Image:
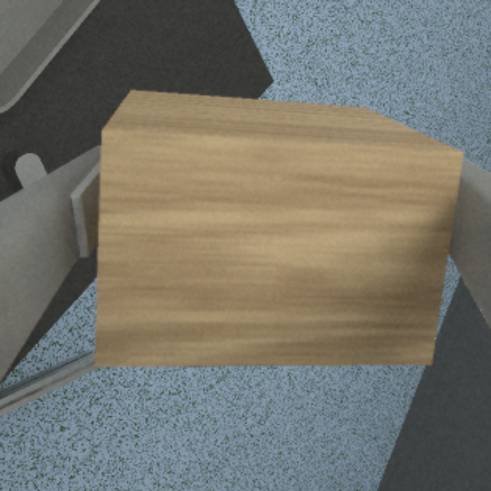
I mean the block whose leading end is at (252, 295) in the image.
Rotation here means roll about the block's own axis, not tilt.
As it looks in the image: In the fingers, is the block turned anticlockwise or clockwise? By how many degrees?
anticlockwise, 9°
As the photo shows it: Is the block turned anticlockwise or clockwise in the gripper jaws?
anticlockwise
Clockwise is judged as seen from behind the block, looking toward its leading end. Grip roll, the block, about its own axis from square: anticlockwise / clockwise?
anticlockwise
